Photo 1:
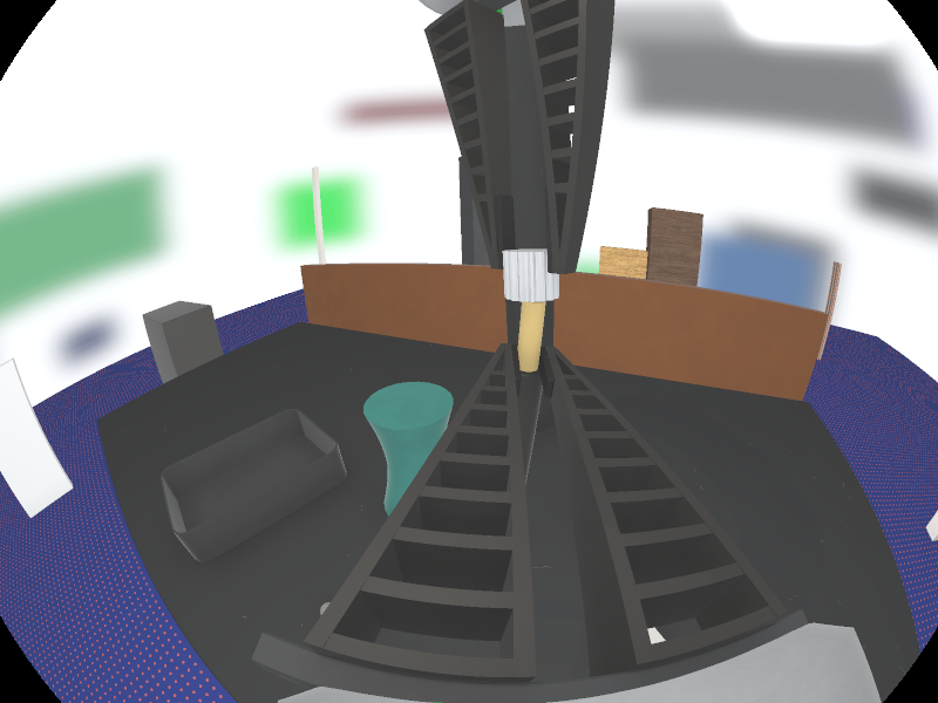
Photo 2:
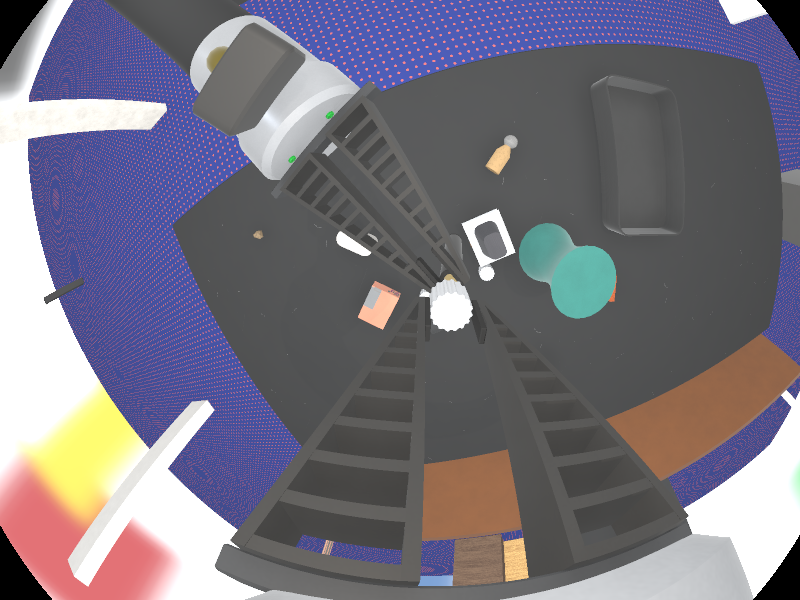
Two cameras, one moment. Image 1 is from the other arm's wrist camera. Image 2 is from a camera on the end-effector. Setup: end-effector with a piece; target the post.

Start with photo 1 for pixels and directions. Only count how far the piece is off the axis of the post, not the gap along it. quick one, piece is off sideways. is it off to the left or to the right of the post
to the left
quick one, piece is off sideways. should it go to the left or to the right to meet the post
to the right
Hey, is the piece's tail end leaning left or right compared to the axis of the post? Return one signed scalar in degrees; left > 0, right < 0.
6
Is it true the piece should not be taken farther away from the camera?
No
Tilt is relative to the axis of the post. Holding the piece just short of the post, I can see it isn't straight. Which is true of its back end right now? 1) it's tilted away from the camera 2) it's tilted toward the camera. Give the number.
1
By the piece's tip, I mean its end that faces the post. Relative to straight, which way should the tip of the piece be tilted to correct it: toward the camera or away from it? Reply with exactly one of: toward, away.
away
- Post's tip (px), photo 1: [534, 299]
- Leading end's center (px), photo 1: [532, 296]
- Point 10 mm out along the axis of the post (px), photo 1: [536, 273]
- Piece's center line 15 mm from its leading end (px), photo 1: [530, 255]
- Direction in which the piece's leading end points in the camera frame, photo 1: [0.06, 0.94, 0.33]
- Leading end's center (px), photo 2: [448, 297]
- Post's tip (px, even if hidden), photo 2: [449, 300]
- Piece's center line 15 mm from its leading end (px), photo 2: [450, 310]
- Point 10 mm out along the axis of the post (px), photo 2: [448, 309]
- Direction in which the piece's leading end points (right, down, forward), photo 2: [0.07, -0.40, 0.91]
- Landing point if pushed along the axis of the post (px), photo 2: [448, 296]
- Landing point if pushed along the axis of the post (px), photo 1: [531, 301]
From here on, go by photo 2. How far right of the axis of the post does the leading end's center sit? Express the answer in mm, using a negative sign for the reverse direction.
-0.6
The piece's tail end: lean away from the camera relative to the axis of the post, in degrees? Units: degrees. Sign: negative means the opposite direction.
-2
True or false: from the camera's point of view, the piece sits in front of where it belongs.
True
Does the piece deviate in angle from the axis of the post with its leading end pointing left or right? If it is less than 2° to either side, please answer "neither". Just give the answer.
Left
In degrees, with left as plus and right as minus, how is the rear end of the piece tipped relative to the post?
-6°
